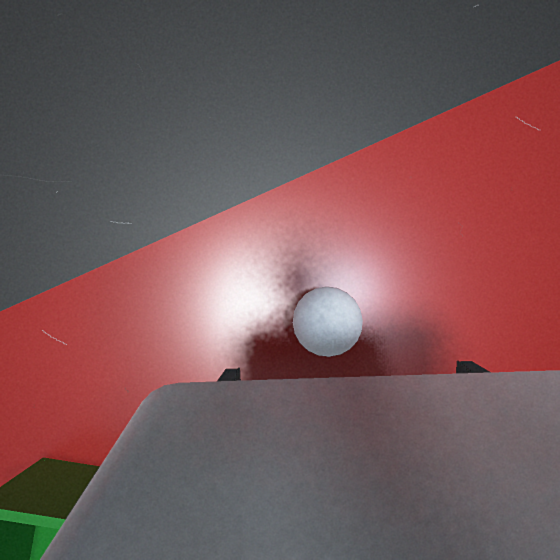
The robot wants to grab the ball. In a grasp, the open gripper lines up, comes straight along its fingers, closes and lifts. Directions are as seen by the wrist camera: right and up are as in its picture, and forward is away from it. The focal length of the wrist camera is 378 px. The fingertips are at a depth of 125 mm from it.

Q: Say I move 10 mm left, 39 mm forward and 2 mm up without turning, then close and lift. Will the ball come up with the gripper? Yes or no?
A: No

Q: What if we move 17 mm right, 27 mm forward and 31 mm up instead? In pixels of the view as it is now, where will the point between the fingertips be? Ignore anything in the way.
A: (378, 281)

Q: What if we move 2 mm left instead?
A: (343, 376)

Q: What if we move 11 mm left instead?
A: (313, 375)

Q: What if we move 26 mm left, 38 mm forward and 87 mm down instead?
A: (272, 554)

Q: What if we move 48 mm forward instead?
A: (329, 348)

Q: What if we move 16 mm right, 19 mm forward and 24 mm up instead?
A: (382, 298)

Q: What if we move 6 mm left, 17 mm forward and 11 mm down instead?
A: (323, 393)

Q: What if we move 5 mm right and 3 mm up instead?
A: (362, 365)
